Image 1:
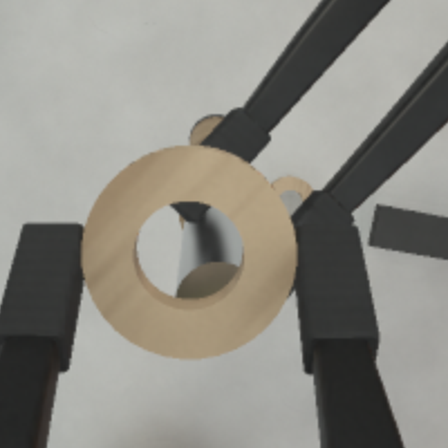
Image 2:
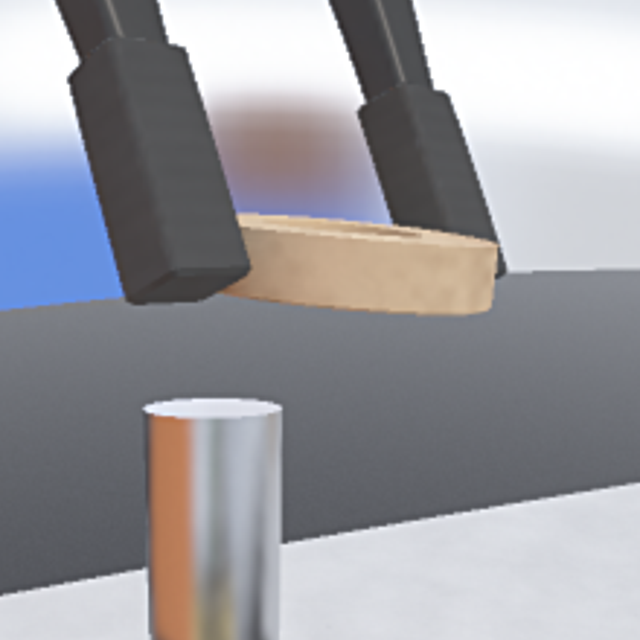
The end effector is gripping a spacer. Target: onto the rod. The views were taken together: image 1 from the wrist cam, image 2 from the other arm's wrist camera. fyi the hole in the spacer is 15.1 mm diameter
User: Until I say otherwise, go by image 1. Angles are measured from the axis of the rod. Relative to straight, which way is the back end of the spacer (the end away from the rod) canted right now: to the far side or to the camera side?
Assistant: Camera side
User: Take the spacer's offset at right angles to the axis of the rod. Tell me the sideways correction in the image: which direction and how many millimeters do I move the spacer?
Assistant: Right, 4.6 mm
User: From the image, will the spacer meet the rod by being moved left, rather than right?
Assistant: No
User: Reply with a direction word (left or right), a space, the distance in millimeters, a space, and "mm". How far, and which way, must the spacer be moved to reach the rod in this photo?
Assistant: right 4.6 mm
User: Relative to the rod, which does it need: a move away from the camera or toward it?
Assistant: away
